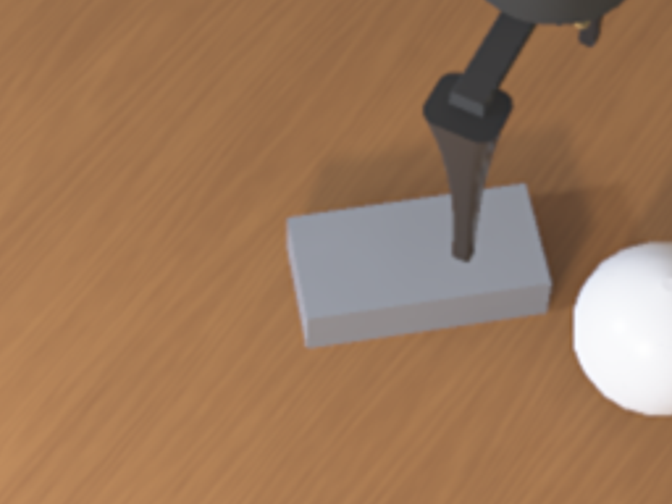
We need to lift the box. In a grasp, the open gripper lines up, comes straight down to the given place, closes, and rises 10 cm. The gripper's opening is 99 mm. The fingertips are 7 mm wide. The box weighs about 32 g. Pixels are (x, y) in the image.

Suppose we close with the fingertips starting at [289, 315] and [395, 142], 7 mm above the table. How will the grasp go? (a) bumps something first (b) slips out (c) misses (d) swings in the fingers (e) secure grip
b
